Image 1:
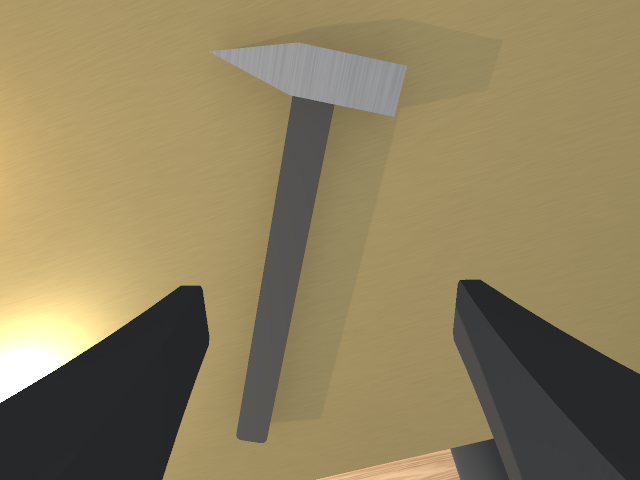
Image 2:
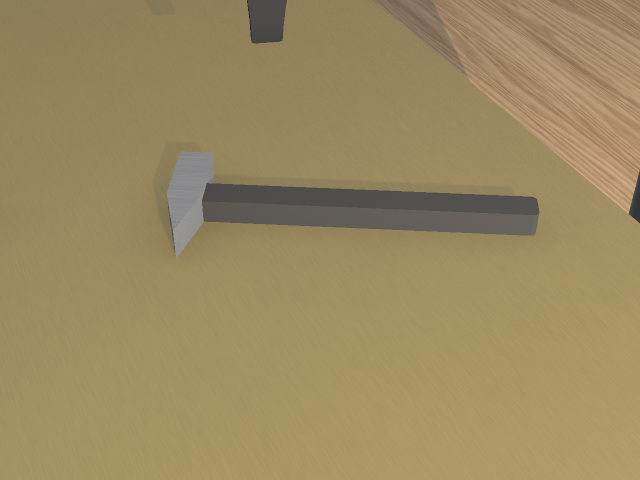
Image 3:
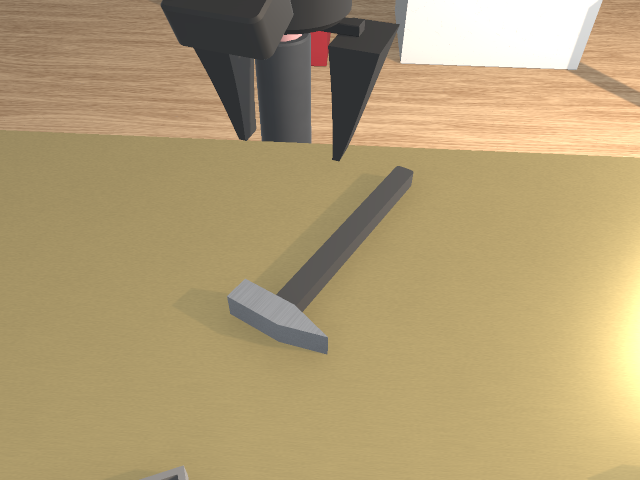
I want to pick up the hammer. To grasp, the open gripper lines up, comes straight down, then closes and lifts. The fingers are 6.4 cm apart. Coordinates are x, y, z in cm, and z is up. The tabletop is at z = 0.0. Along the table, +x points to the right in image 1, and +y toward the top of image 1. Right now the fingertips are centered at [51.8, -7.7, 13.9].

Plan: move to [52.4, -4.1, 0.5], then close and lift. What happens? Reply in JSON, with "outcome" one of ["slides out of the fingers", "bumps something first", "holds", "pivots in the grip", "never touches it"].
{"outcome": "holds"}

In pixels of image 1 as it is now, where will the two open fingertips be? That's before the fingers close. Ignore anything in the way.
[276, 111] and [403, 107]

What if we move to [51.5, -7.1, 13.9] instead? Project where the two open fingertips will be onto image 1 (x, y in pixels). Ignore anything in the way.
[193, 290] and [447, 285]

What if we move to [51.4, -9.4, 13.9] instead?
[199, 365] and [435, 361]

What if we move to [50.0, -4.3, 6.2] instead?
[199, 132] and [364, 127]

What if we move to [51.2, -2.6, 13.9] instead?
[155, 107] and [454, 98]

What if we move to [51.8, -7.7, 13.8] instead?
[206, 311] and [454, 306]

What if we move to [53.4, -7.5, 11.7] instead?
[276, 269] and [489, 265]

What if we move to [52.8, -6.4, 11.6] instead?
[257, 233] and [476, 228]

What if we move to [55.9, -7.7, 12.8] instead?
[361, 293] and [593, 289]
